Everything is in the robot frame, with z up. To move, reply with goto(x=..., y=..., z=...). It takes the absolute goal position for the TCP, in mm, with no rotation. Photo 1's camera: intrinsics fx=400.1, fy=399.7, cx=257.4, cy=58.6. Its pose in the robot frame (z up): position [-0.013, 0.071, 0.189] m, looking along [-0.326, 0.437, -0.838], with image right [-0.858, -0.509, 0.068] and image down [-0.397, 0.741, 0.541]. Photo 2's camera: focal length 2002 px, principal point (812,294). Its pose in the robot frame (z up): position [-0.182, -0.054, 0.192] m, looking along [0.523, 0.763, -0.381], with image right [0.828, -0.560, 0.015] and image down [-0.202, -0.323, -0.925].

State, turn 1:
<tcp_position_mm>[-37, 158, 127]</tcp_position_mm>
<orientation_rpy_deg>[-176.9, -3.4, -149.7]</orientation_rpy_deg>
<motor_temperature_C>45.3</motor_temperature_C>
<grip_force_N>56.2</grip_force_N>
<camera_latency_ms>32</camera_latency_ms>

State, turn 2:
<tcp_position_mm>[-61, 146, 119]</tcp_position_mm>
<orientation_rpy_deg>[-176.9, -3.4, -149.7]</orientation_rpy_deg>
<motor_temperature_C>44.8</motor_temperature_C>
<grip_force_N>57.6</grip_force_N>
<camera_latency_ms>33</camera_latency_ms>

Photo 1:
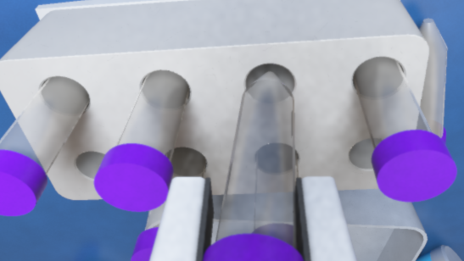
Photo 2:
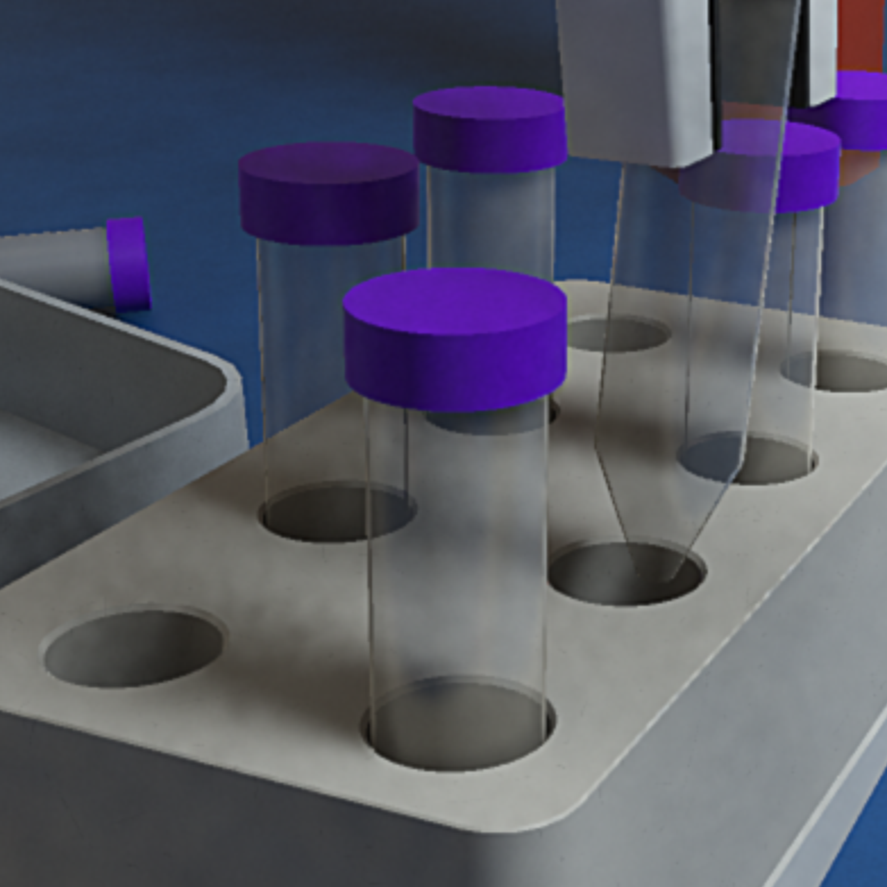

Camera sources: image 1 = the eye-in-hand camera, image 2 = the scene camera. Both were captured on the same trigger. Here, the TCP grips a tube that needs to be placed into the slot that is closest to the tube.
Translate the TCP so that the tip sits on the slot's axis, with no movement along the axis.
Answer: goto(x=-63, y=150, z=119)

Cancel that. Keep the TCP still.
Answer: goto(x=-61, y=146, z=119)

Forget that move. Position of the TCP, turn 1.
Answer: [-37, 158, 127]
